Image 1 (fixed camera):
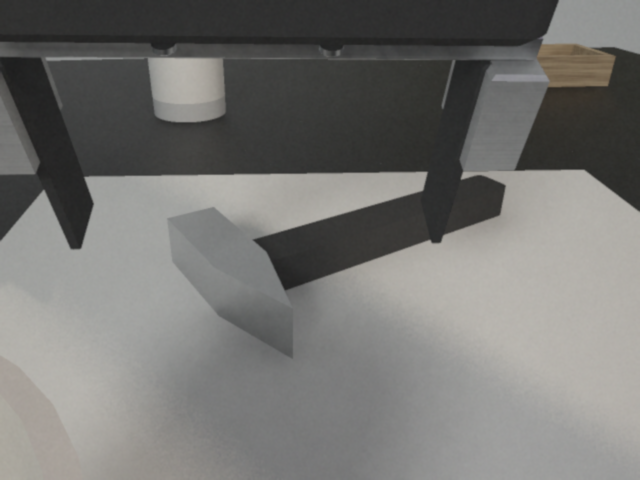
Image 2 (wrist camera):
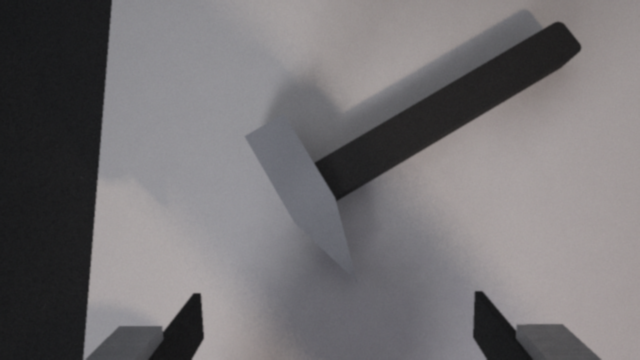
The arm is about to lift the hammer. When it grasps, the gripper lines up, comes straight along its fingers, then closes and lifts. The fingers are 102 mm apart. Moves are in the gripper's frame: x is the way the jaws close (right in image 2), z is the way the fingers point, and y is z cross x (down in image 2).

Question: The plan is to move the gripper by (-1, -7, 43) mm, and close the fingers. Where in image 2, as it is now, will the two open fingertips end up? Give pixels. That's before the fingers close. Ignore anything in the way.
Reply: (227, 258) and (440, 256)

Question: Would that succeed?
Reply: No.

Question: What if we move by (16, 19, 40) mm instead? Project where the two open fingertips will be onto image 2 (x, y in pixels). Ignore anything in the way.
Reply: (264, 313) and (478, 312)

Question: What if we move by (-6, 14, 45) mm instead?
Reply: (220, 298) and (428, 297)

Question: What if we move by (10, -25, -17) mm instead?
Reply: (211, 270) and (524, 267)
